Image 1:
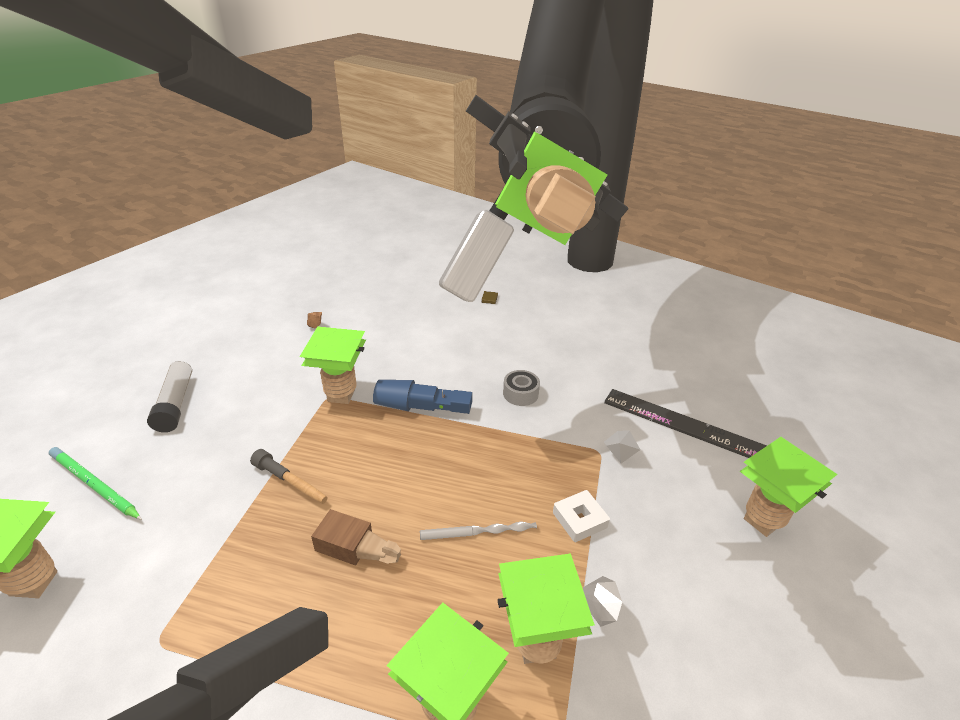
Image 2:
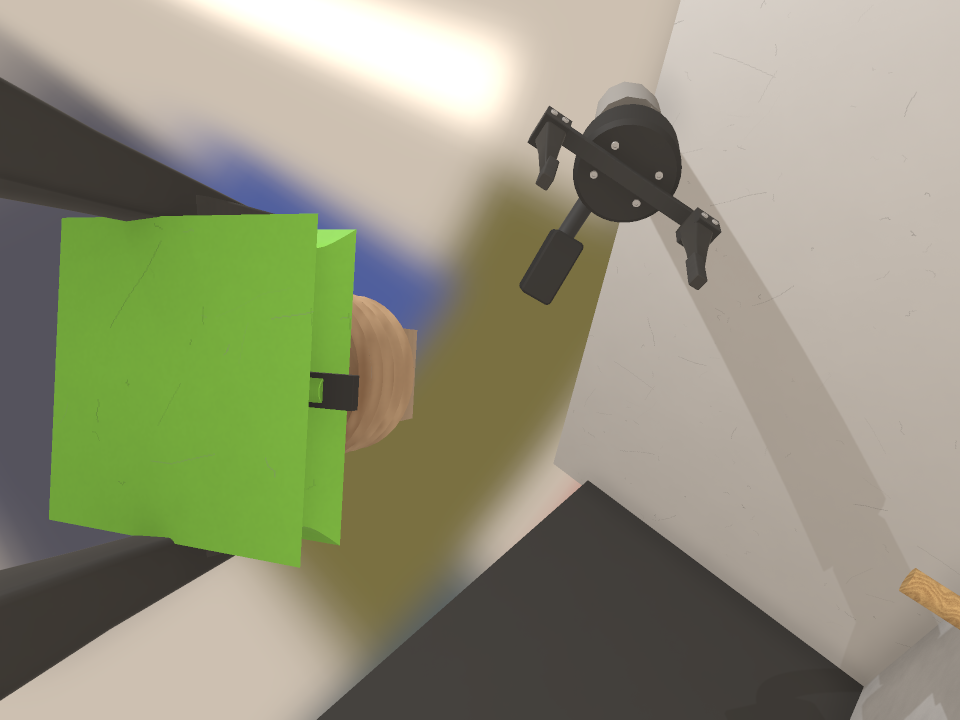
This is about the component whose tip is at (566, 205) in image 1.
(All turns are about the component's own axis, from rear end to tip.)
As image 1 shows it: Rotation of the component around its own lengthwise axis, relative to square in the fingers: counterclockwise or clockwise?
counterclockwise
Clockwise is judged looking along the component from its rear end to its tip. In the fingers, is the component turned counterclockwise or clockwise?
clockwise
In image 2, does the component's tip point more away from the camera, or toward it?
away
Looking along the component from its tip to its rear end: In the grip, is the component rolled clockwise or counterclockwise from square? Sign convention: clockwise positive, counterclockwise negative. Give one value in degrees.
-5.5
